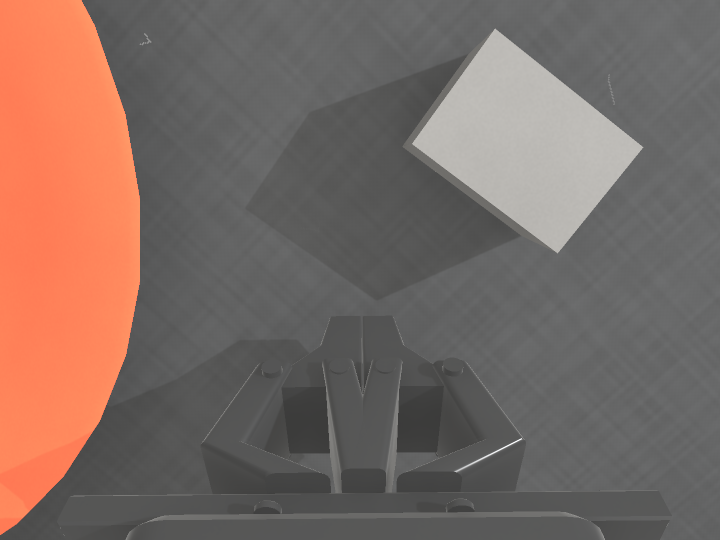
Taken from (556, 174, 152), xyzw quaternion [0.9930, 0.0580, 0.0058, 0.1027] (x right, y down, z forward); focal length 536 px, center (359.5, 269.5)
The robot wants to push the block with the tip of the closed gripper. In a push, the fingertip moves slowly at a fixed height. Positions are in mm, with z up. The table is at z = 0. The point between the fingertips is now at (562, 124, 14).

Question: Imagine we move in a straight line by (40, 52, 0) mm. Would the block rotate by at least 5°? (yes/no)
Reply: yes

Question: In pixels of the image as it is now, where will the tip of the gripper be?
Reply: (544, 172)
